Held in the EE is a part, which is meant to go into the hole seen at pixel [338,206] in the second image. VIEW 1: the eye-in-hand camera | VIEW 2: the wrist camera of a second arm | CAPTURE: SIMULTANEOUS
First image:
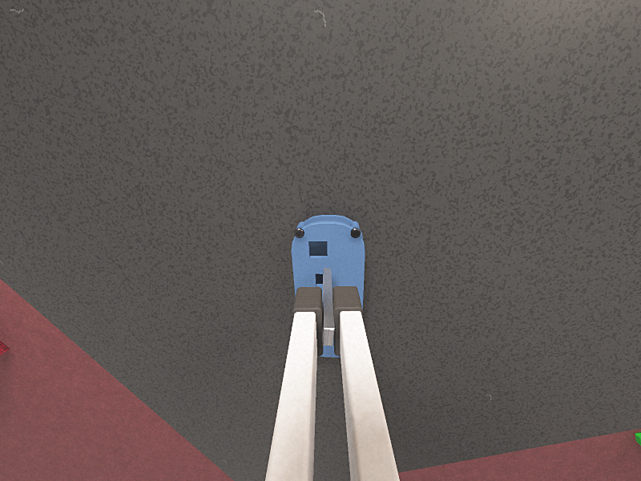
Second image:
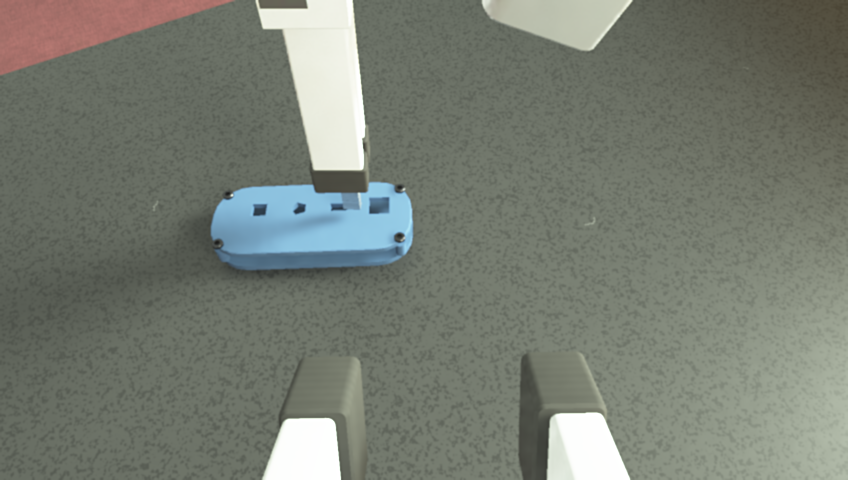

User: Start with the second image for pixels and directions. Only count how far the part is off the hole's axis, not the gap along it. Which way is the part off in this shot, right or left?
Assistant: It's off to the right.

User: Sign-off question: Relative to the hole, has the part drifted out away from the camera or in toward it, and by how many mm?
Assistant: In toward the camera, 6.4 mm

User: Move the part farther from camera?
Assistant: Yes
